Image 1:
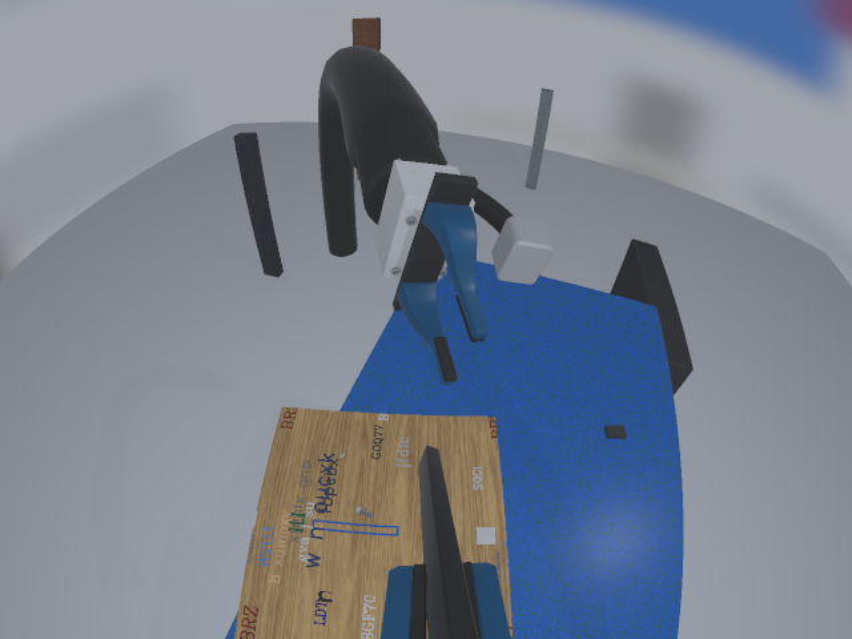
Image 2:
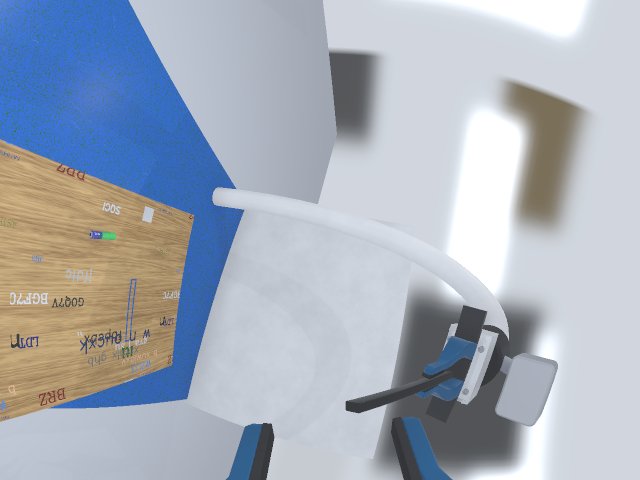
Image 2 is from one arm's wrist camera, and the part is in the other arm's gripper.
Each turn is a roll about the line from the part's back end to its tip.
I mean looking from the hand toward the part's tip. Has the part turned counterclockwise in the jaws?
no
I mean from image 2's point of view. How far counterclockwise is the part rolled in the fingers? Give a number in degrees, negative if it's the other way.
23
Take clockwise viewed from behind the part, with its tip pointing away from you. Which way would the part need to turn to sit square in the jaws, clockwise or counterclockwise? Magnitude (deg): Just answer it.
counterclockwise, 23°
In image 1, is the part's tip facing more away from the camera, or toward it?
away
